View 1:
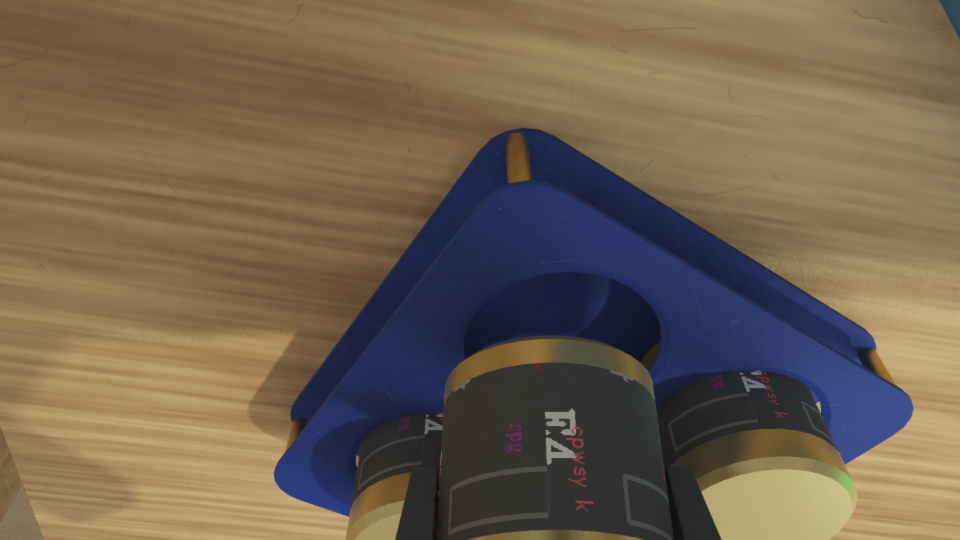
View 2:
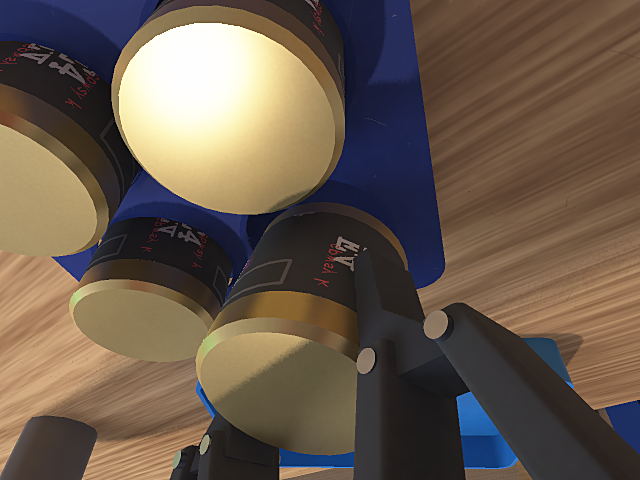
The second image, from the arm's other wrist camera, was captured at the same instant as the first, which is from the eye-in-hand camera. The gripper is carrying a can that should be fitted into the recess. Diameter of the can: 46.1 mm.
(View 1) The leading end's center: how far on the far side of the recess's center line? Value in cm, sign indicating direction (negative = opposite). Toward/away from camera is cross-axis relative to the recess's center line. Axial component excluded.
-0.32
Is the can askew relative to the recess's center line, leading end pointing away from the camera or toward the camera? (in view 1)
Toward
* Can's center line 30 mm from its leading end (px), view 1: (552, 517)
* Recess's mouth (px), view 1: (562, 350)
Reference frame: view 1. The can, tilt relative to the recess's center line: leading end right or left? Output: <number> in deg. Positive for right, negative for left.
3
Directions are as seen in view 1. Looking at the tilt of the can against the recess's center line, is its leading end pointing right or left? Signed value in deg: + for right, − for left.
3
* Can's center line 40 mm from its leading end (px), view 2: (301, 368)
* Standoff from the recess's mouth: 1.30 cm
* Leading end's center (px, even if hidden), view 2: (332, 263)
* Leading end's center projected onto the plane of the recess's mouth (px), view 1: (543, 343)
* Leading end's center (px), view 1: (547, 384)
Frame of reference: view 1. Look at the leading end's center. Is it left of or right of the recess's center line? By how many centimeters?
Left, 0.42 cm
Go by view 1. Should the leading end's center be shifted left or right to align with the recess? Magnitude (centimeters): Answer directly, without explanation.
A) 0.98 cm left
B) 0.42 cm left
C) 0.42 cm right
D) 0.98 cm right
C
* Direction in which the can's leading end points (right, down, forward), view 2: [0.21, -0.56, 0.80]
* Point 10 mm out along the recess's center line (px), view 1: (565, 381)
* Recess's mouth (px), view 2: (317, 237)
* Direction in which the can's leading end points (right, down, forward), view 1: [0.02, -0.81, 0.59]
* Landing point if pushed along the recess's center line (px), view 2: (332, 234)
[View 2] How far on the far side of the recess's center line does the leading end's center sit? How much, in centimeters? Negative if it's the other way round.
-0.20
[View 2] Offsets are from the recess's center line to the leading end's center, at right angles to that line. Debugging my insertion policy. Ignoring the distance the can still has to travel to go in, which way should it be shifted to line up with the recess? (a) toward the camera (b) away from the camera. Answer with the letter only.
b
